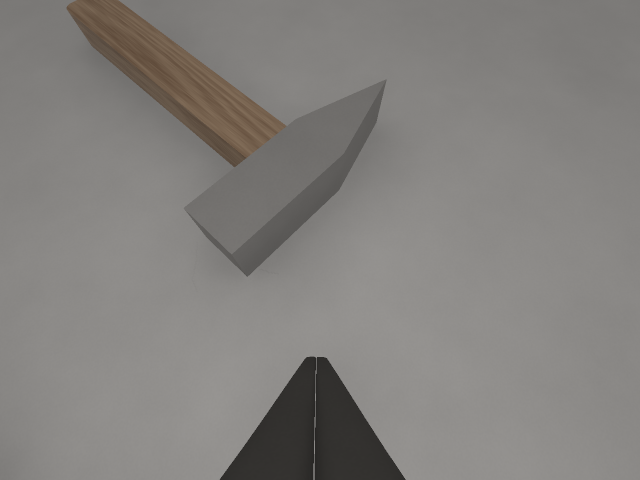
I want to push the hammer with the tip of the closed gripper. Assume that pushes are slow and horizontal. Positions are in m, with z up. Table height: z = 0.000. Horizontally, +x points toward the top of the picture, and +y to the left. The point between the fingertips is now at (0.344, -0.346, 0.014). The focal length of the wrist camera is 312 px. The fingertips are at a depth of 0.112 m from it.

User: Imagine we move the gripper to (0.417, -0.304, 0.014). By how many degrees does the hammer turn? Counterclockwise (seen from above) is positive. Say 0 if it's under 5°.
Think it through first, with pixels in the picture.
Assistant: The push goes from (316, 361) to (223, 186).
In the picture, it goes mostly up.
The center of mass is at (279, 169).
The push's line passes left of the center of mass.
Pushing up, left of the center of mass, turns it clockwise.
Answer: -34
